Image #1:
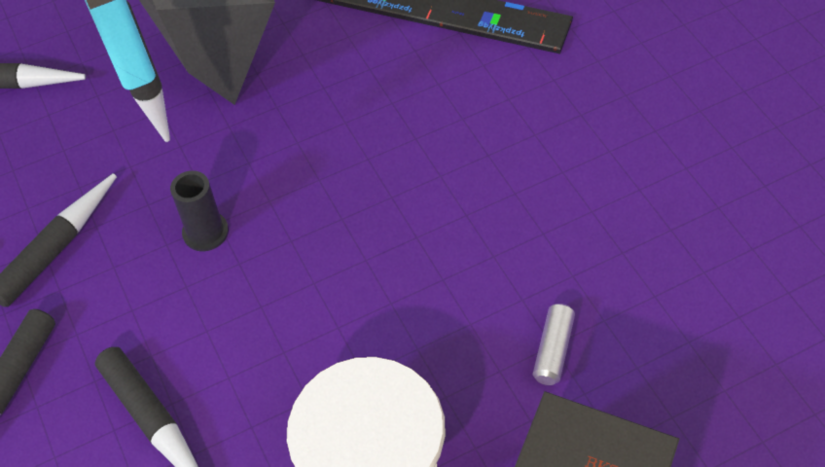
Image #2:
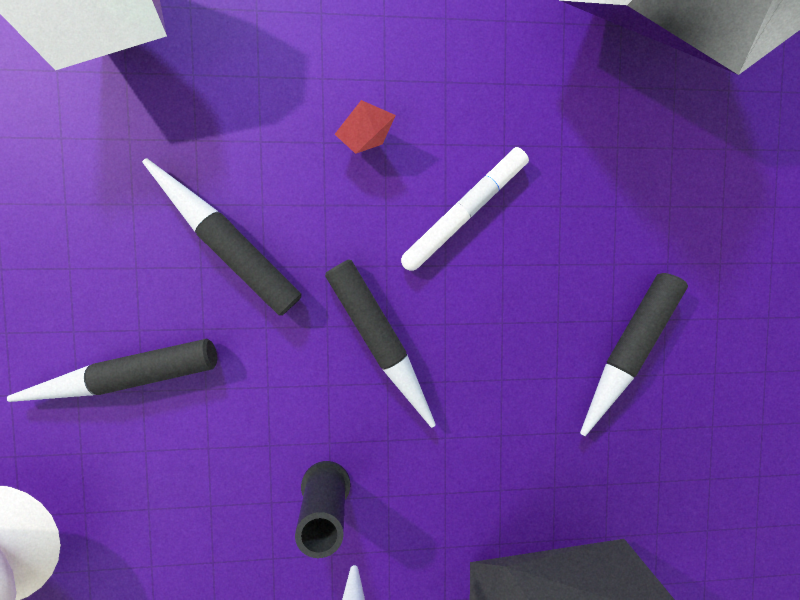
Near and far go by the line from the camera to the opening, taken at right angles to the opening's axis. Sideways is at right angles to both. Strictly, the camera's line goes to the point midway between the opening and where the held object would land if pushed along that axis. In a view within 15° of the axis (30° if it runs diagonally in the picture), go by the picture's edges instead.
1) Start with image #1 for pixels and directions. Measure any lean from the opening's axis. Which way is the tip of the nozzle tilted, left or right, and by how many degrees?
Right, 2 degrees

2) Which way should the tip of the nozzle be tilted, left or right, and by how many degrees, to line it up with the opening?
Left, 2 degrees

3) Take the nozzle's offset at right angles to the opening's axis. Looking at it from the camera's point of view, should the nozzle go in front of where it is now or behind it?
front

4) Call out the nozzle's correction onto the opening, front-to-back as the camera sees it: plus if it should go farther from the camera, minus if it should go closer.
-11.6 mm

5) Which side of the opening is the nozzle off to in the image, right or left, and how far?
Left, 2.3 mm

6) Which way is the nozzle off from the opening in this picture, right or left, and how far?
Left, 2.3 mm

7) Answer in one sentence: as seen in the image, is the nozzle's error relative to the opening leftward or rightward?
Its error is leftward.
